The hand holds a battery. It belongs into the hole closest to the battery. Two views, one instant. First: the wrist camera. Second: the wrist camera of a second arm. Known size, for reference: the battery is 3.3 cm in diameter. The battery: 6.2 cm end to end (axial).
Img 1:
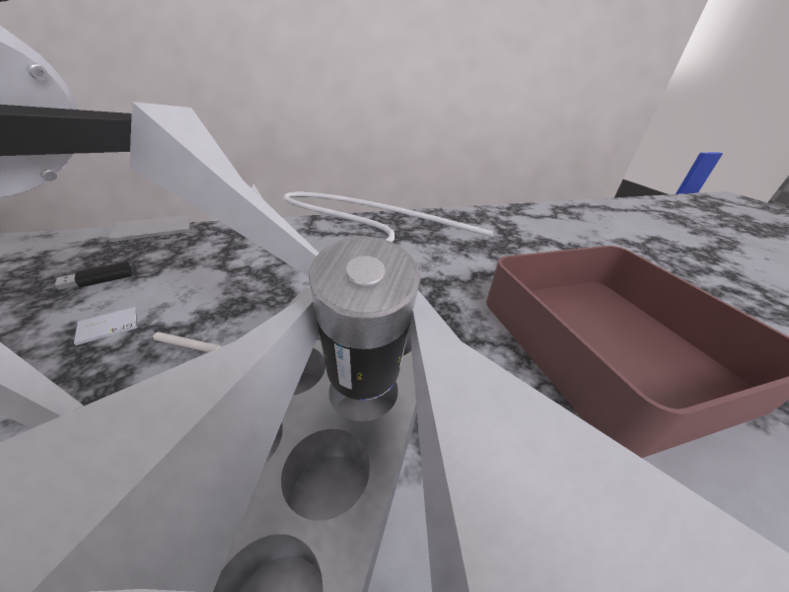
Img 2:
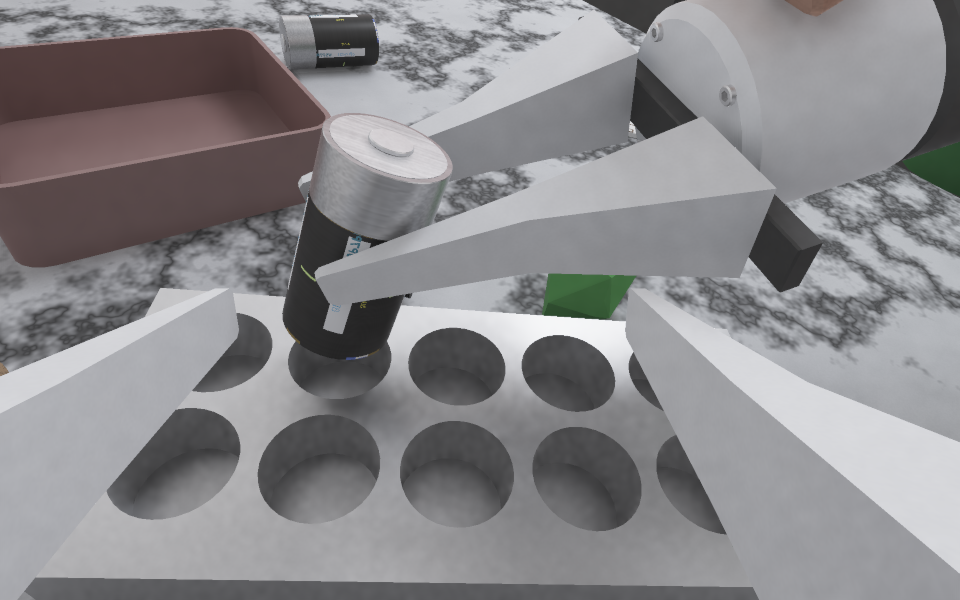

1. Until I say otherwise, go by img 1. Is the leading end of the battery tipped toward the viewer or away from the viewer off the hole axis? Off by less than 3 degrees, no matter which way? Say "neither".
away
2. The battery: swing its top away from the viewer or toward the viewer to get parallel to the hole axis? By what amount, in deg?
15 degrees away
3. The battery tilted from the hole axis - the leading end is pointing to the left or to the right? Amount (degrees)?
1 degree left
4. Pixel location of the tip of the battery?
[363, 364]
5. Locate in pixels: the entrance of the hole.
[363, 389]
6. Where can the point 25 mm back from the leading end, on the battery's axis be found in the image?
[364, 335]
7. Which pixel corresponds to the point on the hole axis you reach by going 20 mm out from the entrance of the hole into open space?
[363, 361]
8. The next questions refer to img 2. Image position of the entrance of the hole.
[340, 357]
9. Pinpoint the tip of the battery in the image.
[337, 321]
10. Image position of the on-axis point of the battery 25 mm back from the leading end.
[356, 258]
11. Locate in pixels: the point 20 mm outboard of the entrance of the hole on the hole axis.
[338, 316]
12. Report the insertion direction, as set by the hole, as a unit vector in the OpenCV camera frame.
[-0.14, 0.70, 0.70]
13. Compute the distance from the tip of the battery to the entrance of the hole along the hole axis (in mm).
18.0
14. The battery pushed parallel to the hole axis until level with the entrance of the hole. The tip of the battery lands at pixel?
[340, 357]
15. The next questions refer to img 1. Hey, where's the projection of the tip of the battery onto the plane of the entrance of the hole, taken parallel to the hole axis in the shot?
[363, 389]
